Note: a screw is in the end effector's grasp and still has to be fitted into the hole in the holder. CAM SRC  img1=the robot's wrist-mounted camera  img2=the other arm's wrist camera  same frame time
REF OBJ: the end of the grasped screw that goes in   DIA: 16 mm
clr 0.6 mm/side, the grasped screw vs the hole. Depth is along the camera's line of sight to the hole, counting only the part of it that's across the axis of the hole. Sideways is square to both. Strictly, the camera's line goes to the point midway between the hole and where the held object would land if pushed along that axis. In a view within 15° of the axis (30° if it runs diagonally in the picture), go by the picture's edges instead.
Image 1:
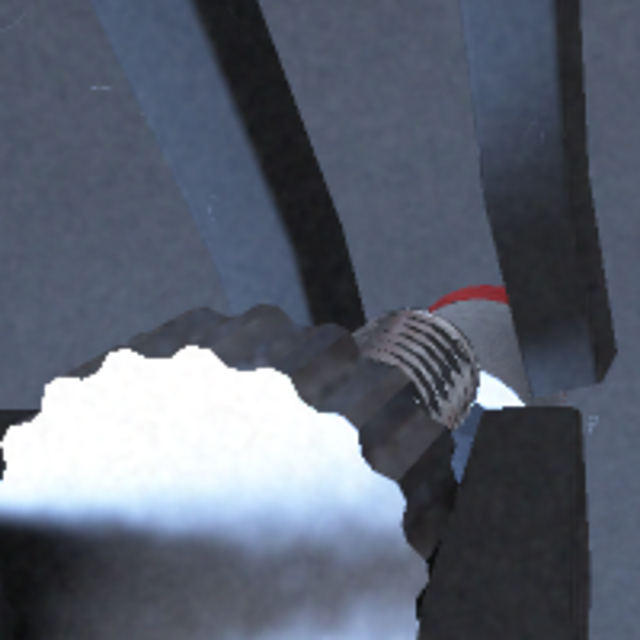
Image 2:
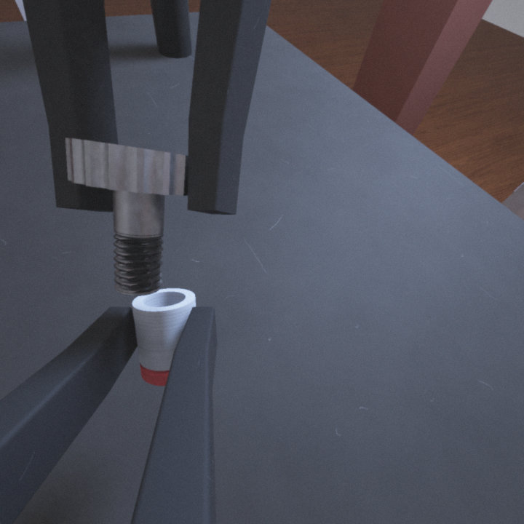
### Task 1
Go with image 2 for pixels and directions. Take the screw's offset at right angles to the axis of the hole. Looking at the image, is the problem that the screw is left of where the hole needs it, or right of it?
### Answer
It's left of it.
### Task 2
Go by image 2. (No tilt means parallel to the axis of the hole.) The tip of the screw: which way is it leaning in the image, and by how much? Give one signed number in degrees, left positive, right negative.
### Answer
6°
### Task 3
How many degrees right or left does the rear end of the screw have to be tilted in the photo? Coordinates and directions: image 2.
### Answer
6° left.
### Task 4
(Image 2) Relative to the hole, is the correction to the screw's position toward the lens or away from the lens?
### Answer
Away from the lens
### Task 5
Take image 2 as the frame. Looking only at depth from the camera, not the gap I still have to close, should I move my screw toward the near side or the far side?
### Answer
Toward the far side.
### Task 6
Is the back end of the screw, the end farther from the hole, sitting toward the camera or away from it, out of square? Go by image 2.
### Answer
Toward the camera
